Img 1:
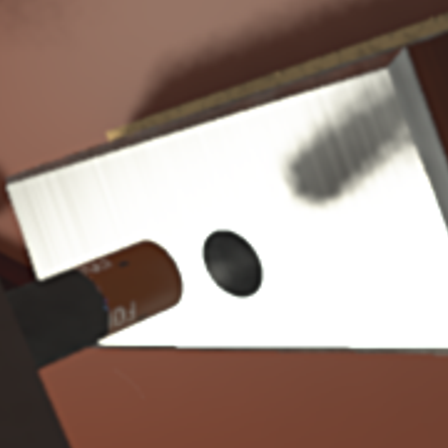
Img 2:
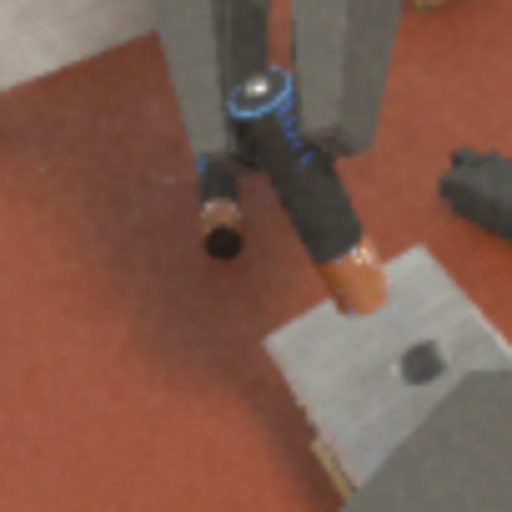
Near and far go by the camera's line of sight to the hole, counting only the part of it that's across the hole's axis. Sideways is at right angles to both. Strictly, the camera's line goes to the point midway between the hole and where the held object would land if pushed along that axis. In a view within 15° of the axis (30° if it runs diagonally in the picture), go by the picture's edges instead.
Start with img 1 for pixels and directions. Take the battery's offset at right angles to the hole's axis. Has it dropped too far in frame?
No
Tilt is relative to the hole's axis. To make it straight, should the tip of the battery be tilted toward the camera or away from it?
The tip should be tilted 2.8° away from the camera.
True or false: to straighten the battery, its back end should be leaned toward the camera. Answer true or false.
true
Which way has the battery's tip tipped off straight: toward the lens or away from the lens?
Toward the lens, by 2.8°.
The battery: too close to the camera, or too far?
Too close
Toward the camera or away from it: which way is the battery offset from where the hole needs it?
Toward
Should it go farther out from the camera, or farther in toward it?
Farther out from the camera, 4 mm.
